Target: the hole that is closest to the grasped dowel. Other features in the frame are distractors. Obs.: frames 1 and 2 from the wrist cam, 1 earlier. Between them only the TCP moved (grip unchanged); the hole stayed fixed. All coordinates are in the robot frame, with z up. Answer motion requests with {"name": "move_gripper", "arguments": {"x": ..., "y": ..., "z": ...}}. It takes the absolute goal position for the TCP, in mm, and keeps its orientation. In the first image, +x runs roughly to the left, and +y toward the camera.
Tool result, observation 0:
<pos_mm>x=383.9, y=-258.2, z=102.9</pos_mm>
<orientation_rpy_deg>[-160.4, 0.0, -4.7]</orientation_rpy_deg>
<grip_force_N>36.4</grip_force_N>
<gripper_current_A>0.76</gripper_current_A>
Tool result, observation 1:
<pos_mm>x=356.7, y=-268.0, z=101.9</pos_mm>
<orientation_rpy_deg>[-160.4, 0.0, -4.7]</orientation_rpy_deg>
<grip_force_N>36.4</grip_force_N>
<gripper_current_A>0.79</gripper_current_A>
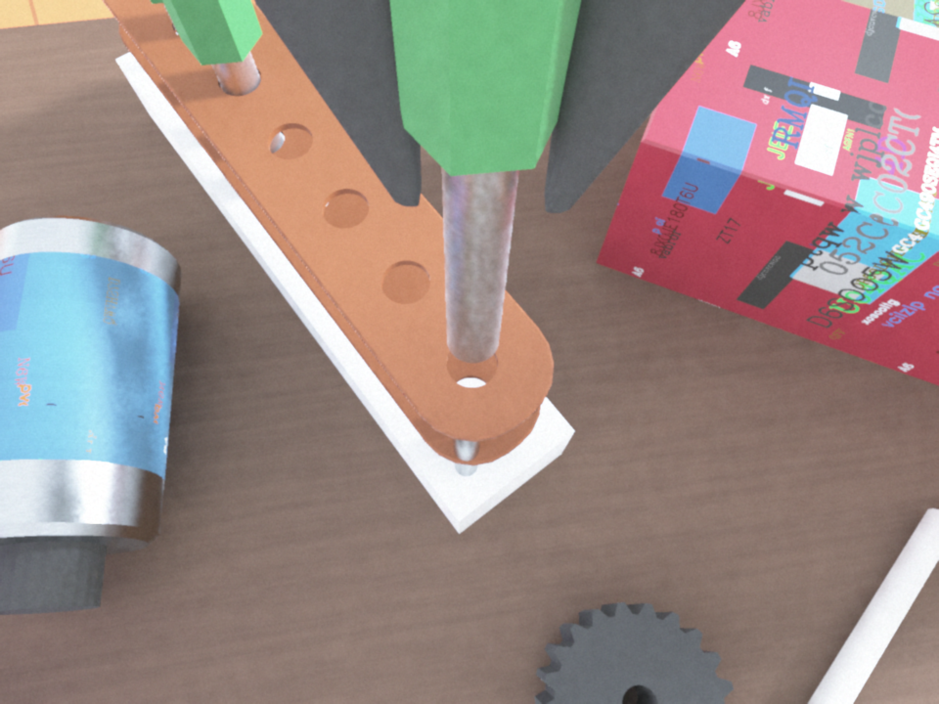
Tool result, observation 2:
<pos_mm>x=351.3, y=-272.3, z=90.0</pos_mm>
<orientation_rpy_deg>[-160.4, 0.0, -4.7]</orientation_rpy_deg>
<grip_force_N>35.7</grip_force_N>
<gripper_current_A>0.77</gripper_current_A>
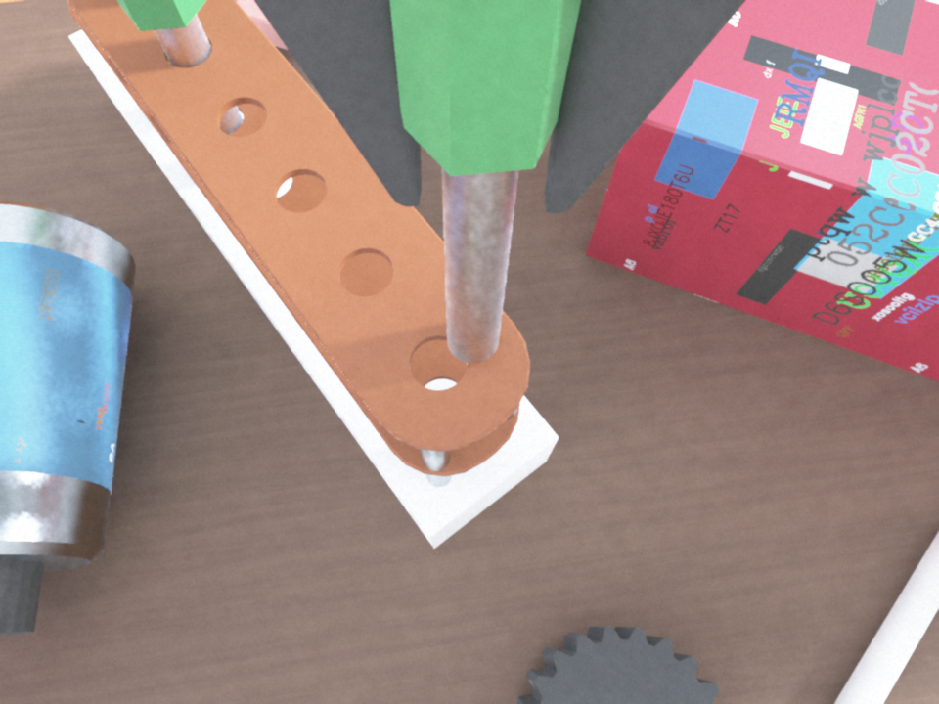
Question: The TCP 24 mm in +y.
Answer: {"name": "move_gripper", "arguments": {"x": 351.3, "y": -248.3, "z": 90.0}}
